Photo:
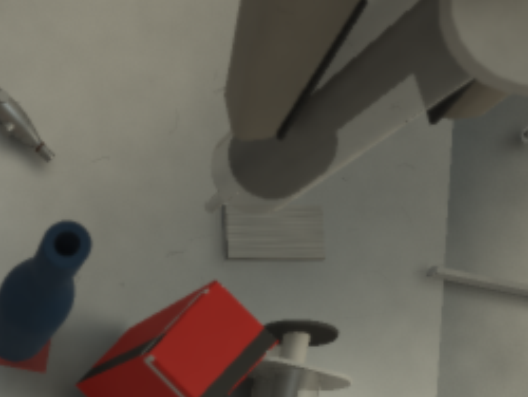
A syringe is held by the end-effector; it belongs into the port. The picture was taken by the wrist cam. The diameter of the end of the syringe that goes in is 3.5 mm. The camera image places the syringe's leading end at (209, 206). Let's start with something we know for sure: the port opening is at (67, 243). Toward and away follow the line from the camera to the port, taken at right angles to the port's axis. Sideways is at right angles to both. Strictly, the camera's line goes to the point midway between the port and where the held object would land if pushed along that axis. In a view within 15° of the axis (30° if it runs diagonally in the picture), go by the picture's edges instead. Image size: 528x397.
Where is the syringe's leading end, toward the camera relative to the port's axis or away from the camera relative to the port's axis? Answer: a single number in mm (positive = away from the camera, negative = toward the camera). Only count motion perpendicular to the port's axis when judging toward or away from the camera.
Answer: +27
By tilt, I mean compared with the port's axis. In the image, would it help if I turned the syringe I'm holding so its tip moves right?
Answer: Yes
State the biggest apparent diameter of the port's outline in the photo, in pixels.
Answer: 27 px
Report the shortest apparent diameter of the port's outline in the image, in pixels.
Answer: 26 px
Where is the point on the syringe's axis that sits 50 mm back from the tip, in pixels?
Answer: (407, 45)
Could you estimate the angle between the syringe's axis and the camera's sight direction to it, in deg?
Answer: 38.9 degrees
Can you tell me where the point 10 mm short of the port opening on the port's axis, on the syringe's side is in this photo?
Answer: (78, 224)
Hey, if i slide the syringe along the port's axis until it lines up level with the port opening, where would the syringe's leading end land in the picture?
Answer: (209, 207)
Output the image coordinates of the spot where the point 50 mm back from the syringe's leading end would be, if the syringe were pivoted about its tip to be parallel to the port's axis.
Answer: (373, 42)
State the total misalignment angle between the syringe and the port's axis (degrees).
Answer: 5.8 degrees
